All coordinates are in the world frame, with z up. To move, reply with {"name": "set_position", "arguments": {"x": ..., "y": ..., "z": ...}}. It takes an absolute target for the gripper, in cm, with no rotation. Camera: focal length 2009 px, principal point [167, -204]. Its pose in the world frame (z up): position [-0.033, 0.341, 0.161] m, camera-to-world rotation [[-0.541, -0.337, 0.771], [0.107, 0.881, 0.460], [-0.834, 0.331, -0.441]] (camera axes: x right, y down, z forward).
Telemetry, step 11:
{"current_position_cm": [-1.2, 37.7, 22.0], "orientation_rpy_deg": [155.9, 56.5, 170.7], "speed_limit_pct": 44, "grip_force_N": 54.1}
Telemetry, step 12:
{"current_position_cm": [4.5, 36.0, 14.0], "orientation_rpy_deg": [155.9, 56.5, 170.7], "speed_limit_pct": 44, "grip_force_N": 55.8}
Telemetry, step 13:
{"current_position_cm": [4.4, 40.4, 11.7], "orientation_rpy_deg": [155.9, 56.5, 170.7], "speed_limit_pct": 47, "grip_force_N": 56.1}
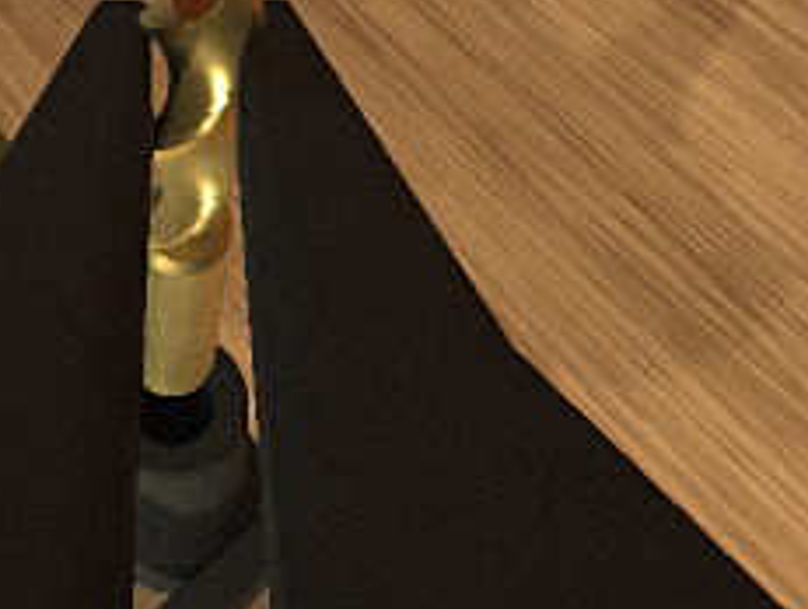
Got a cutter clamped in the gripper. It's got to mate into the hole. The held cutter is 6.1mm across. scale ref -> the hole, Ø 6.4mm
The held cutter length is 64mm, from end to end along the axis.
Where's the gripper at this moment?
[4.4, 40.4, 11.7]
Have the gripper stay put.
{"name": "set_position", "arguments": {"x": 4.4, "y": 40.4, "z": 11.7}}
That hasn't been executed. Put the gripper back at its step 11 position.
{"name": "set_position", "arguments": {"x": -1.2, "y": 37.7, "z": 22.0}}
